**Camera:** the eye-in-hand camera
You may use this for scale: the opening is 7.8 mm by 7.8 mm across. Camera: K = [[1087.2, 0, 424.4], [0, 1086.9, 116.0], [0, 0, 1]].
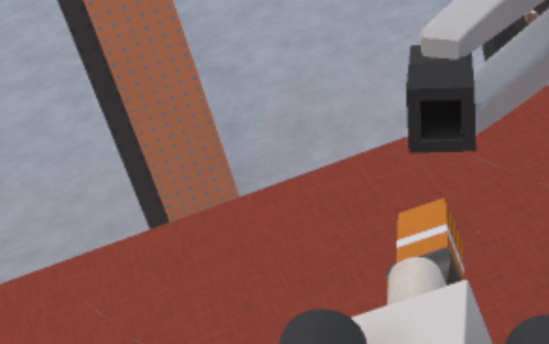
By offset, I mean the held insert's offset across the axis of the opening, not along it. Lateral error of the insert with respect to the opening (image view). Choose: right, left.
Left
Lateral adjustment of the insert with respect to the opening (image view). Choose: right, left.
Right
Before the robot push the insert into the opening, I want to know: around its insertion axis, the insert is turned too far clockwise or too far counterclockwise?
Too far counterclockwise
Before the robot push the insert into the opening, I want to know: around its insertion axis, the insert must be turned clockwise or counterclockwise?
Clockwise
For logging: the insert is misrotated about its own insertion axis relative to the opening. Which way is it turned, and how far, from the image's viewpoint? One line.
counterclockwise 18 degrees
